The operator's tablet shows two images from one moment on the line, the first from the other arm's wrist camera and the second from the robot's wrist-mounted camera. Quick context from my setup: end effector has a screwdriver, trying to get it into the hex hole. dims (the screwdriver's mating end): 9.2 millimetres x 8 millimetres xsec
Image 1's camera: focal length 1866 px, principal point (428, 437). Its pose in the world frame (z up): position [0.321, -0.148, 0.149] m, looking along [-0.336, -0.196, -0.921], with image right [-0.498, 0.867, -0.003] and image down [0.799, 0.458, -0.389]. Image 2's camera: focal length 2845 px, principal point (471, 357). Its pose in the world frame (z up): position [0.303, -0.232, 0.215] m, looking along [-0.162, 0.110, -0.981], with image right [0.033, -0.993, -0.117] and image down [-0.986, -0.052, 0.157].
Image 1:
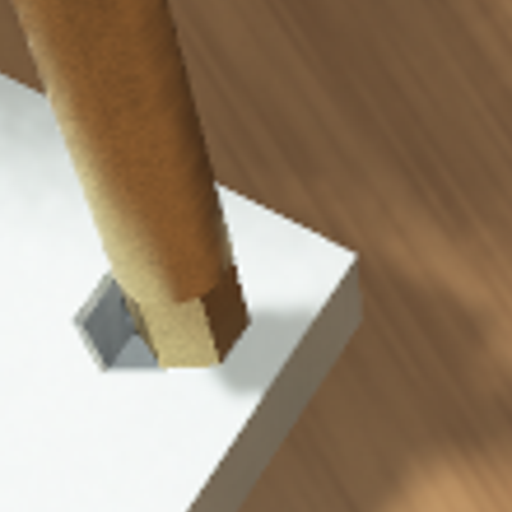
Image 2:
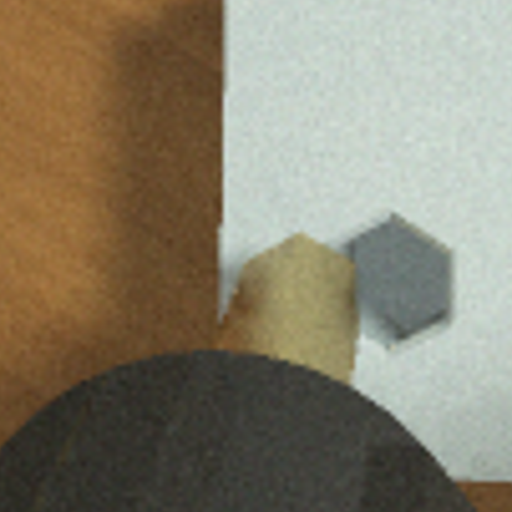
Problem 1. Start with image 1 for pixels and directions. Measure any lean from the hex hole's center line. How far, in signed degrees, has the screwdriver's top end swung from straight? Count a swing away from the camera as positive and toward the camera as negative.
+8°
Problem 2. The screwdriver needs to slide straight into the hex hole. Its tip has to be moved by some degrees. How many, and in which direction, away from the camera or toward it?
8 degrees, away from the camera.
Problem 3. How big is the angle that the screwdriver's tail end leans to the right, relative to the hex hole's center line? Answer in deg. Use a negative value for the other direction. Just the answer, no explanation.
-1
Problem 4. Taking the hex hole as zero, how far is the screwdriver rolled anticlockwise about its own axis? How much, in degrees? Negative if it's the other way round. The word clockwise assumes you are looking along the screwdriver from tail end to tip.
2
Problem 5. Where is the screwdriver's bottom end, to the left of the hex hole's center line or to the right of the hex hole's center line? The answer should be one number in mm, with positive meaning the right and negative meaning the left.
4.0
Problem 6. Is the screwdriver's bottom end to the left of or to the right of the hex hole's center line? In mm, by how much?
right, 4.0 mm
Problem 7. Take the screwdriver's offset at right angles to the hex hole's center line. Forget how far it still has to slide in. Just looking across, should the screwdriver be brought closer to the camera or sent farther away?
farther away
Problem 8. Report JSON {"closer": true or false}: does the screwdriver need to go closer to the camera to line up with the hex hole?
{"closer": false}
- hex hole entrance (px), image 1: (139, 320)
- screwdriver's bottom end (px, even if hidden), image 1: (194, 328)
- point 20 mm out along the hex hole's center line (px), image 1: (98, 196)
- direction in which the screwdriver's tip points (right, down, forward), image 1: [0.07, 0.50, 0.86]
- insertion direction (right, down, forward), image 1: [0.00, 0.39, 0.92]
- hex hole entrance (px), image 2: (387, 285)
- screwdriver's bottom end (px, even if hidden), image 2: (301, 292)
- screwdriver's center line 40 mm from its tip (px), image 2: (261, 444)
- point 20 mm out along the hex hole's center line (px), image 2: (342, 326)
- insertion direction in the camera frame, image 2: [0.12, -0.16, 0.98]
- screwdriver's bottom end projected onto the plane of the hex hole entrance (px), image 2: (310, 285)
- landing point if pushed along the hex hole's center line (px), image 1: (199, 349)
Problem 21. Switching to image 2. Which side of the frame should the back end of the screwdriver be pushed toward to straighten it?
Left
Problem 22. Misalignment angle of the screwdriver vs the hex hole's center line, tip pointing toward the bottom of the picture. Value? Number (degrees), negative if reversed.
-5
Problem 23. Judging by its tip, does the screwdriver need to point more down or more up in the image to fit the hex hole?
down
